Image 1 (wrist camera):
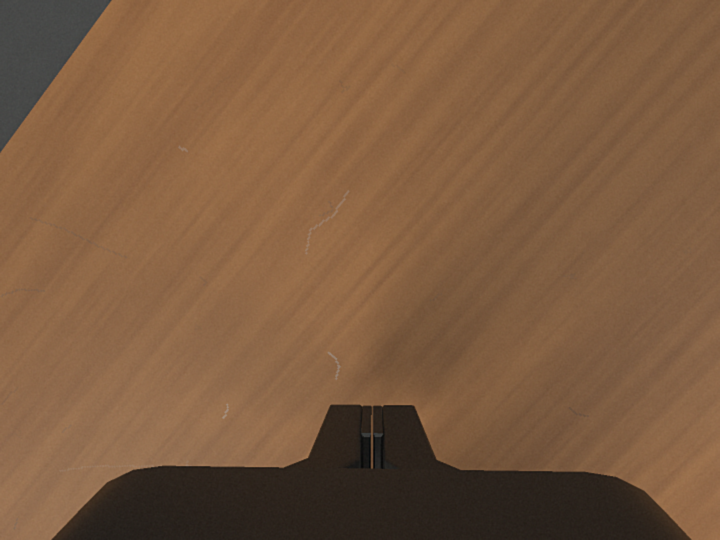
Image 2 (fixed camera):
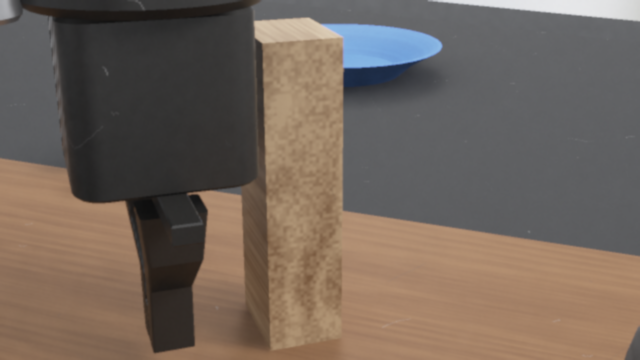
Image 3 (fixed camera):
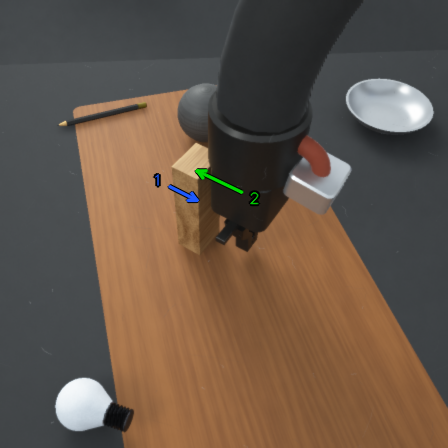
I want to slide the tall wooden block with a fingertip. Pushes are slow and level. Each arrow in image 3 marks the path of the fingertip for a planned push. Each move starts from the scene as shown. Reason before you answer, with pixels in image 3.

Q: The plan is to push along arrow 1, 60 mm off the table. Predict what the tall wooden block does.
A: Center of mass: [198, 202]
Path: [169, 186] to [197, 200]
The push is 60 mm up, and the edge of the base is 13 mm past the center of mass.
Tipping takes table friction over about 0.2, and most tables have more.
Answer: It starts to tip over.

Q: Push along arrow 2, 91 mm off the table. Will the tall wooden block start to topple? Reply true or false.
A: Center of mass: [198, 202]
Path: [241, 192] to [197, 170]
The push is 91 mm up, and the edge of the base is 13 mm past the center of mass.
Tipping takes table friction over about 0.1, and most tables have more.
Answer: true
